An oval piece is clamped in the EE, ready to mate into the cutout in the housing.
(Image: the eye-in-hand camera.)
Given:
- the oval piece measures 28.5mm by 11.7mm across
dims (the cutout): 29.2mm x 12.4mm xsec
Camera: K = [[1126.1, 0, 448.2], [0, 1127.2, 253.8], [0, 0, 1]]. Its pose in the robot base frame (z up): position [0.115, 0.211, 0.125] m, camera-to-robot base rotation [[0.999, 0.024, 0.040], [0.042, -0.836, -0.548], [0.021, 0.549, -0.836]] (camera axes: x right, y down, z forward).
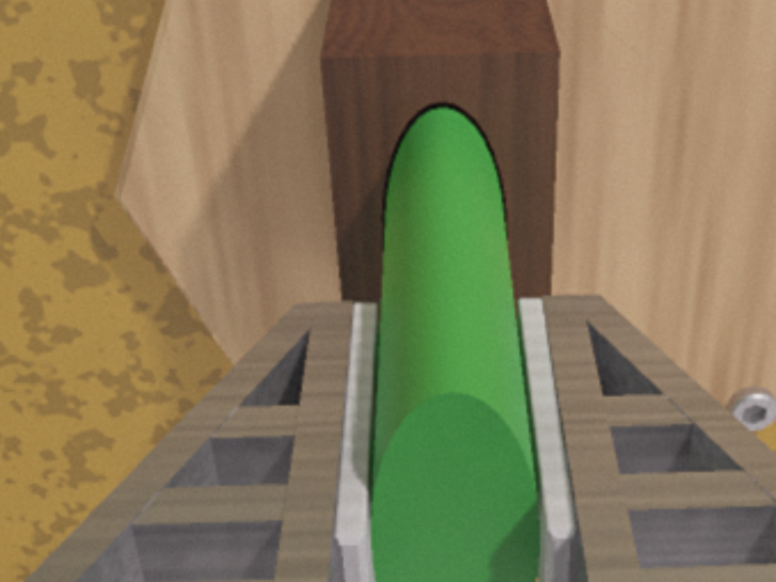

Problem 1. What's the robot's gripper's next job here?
It's lined up and straight, so slide it straight in.

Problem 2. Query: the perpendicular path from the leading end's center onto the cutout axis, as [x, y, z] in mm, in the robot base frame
[0.0, 0.2, 0.0]

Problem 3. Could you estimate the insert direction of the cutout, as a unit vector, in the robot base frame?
[0.00, 0.00, -1.00]

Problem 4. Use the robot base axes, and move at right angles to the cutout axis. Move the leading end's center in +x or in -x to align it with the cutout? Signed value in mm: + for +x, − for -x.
0.0

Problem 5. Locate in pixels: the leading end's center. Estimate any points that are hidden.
(445,239)

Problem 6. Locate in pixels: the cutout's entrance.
(444,236)

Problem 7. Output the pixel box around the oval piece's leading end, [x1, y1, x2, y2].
[385, 111, 503, 350]

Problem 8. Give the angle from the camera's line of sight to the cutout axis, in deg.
32

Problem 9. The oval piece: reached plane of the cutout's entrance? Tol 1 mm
yes

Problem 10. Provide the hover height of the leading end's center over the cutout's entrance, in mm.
0.2

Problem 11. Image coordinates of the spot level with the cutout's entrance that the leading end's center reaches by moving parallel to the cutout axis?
(445,238)
